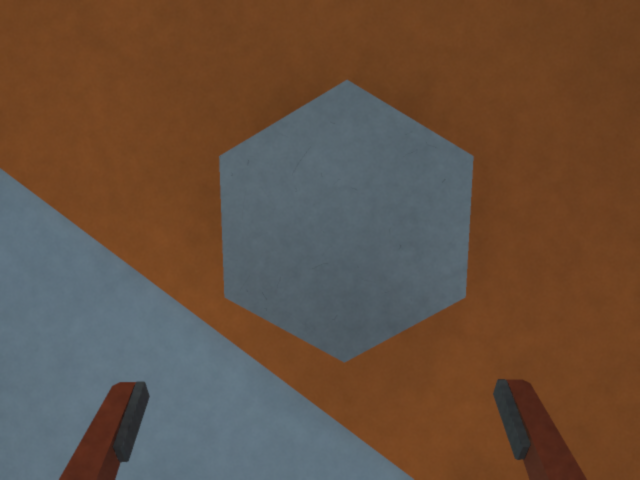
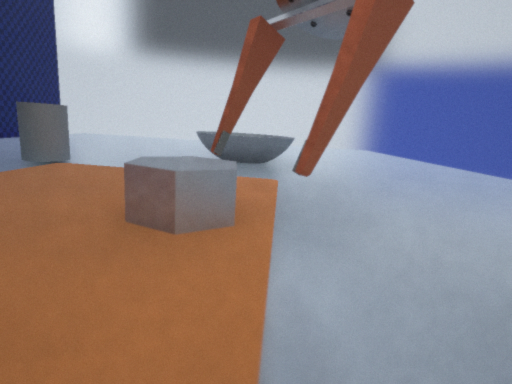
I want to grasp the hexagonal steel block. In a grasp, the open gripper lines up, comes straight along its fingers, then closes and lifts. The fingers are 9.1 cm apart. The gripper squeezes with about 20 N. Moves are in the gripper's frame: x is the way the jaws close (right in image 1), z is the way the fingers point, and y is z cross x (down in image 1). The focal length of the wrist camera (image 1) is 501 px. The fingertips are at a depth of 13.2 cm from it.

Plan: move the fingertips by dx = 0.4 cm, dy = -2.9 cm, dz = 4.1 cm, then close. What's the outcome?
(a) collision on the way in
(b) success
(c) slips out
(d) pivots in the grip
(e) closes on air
b

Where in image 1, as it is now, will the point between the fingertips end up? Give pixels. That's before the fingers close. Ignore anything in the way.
(333, 208)

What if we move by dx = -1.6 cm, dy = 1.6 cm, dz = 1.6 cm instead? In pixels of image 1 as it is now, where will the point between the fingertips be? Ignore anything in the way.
(267, 378)

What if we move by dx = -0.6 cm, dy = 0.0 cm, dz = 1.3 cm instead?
(298, 349)

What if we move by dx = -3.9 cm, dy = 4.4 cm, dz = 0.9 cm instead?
(203, 452)

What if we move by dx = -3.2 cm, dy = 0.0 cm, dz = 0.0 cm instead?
(198, 387)
